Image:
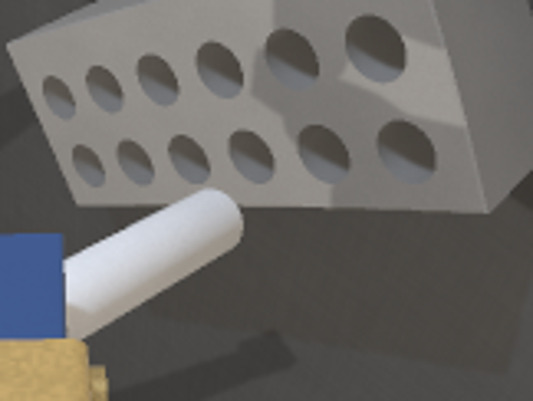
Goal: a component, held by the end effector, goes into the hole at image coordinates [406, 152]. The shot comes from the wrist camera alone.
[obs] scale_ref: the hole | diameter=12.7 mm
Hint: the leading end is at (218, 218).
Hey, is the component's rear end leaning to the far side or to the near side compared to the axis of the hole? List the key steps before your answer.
If it were straight, the component would be seen about 53° from end-on
It's seen about 42° from end-on
Its rear end leans 53 - 42 = 11° to the near side, so its leading end points to the far side
=> Near side
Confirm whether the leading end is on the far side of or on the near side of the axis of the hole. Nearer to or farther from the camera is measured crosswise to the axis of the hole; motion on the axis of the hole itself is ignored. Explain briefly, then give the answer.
Leading end at (218, 218), hole at (406, 152)
Gap along the axis ≈ 29.8 mm
Pushed straight in, it lands at (316, 149)
Its miss has a component of 70.0 px to the far side
Scale that way ≈ 3.84 px/mm
Offset = 70.0 / 3.84 = 18.2 mm
=> Far side
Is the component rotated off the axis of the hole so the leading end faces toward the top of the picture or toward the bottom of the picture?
Down
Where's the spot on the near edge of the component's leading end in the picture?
(236, 204)
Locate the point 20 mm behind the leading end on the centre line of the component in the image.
(145, 258)
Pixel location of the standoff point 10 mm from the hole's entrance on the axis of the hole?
(377, 175)
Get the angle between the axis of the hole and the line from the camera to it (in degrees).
40
